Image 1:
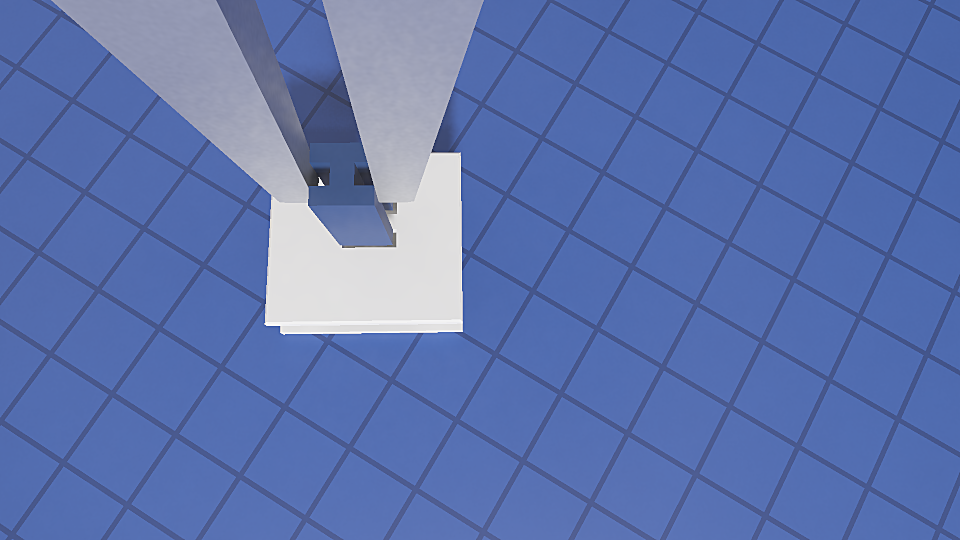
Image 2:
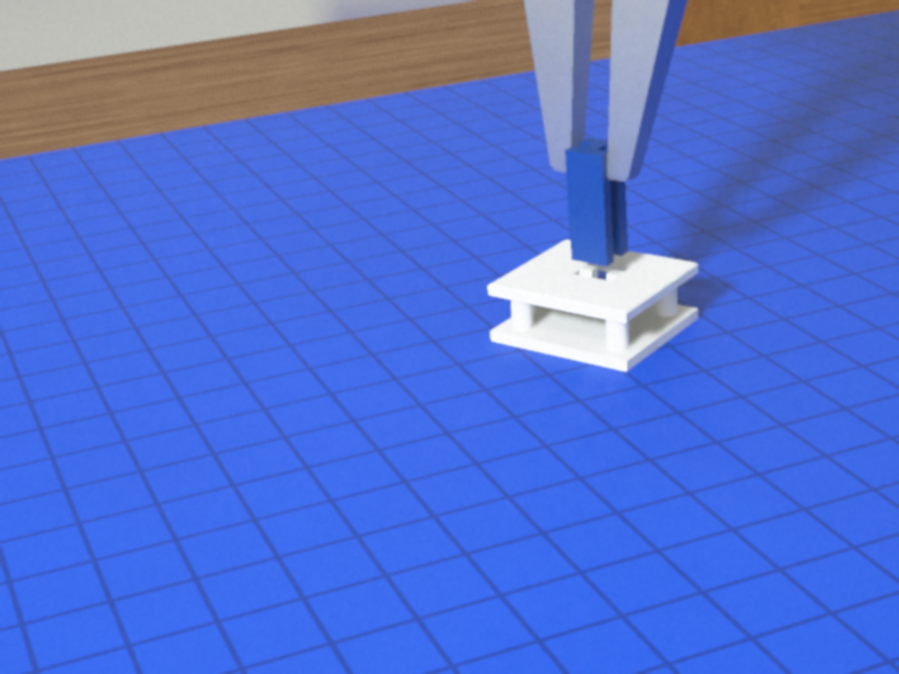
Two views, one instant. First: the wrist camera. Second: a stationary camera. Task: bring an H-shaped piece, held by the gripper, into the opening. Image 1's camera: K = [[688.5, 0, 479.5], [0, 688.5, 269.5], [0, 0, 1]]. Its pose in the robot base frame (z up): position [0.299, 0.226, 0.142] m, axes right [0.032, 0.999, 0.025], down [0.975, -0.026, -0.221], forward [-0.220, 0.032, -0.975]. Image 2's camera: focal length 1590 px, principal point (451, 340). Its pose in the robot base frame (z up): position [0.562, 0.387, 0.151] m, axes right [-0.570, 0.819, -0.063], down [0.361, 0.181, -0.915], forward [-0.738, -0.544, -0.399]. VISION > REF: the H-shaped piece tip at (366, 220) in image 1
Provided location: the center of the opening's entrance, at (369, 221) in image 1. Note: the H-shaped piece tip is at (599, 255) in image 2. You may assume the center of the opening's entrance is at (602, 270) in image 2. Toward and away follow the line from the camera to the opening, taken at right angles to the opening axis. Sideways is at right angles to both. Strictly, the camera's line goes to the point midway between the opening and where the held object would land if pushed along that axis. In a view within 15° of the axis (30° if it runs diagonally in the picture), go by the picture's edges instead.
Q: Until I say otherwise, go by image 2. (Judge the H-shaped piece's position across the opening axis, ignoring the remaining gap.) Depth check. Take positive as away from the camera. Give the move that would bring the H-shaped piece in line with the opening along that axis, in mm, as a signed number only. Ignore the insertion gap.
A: +0.8
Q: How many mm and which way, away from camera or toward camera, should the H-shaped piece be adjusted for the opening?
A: 0.8 mm away from the camera.
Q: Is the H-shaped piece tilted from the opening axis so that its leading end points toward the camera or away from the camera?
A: Away
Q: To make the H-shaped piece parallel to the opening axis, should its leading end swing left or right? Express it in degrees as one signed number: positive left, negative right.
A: +1.2
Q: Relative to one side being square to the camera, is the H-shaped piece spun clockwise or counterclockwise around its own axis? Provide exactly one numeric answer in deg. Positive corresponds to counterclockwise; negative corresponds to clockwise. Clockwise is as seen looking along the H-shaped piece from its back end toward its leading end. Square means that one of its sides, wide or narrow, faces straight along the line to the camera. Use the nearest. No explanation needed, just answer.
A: -31.9
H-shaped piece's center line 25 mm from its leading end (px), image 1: (344, 178)
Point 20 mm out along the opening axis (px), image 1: (353, 186)
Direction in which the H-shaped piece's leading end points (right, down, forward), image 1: [-0.03, 0.18, 0.98]
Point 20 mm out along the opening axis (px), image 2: (600, 189)
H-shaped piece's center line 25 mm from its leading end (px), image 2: (594, 154)
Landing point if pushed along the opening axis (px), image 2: (600, 271)
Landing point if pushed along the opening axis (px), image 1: (369, 226)
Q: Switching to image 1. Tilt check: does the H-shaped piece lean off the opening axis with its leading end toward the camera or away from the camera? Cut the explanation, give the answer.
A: Away
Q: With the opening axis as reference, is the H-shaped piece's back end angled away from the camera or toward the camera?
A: Toward
